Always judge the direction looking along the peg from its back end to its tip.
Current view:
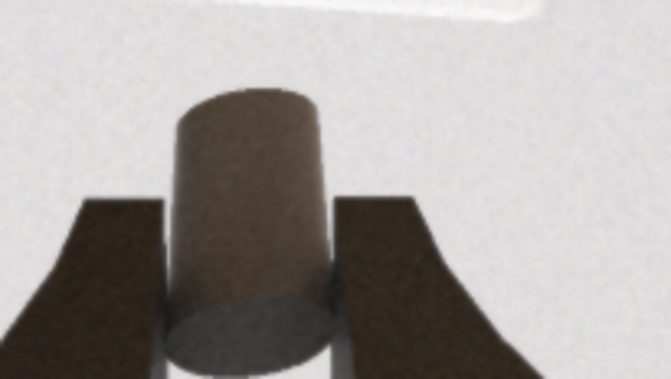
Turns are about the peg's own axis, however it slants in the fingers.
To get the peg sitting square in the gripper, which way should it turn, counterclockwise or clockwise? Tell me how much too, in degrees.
Clockwise, 10 degrees
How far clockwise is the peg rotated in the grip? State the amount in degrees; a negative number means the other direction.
-10
